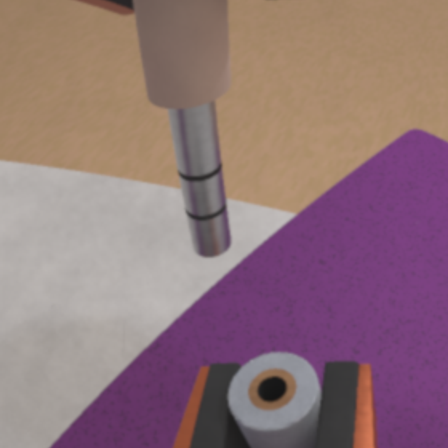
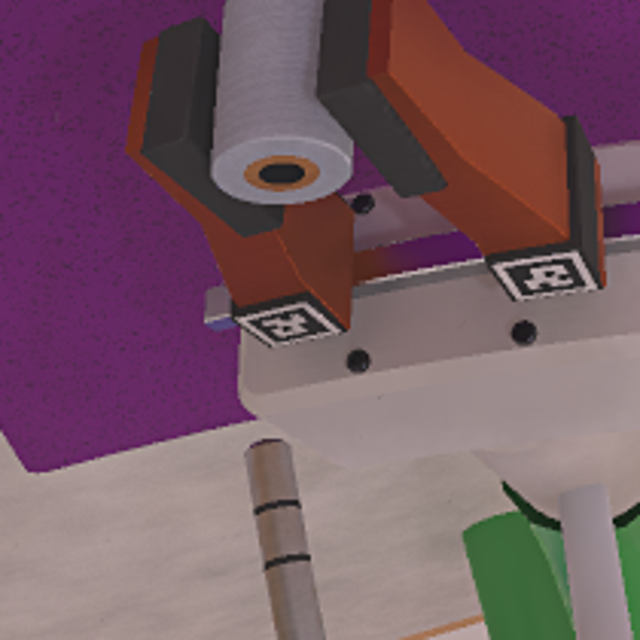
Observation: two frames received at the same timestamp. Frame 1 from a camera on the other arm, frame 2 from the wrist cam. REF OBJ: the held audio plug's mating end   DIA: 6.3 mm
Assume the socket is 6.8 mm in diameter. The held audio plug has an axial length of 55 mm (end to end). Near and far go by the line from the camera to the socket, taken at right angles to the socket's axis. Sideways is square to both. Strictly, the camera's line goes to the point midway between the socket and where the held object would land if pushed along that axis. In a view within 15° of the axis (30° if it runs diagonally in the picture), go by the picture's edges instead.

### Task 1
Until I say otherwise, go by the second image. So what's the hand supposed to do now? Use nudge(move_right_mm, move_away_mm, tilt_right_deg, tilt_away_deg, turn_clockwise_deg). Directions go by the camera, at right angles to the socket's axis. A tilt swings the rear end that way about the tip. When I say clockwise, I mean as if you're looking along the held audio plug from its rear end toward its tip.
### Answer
nudge(1.6, -0.3, -8, 2, 0)
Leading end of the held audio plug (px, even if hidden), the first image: (212,247)
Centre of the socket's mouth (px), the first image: (272,389)
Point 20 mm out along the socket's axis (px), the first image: (250,332)
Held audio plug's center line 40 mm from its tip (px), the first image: (182,17)
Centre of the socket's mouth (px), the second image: (281,173)
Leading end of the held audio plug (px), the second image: (266,444)
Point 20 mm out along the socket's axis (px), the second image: (278,295)
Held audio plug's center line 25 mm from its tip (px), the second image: (298,622)
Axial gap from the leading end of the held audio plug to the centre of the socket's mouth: 41.7 mm
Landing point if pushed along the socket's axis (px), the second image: (270,174)
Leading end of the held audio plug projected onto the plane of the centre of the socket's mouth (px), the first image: (265,386)
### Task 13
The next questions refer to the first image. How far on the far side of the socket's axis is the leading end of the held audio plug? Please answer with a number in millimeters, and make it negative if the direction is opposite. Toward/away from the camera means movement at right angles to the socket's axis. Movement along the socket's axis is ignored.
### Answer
1.2
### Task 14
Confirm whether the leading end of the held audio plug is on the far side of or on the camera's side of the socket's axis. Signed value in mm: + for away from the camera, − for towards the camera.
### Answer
1.2
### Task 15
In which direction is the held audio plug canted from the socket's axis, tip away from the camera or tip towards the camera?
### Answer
Away
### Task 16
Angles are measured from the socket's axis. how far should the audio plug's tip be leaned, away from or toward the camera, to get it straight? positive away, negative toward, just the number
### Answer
-6°
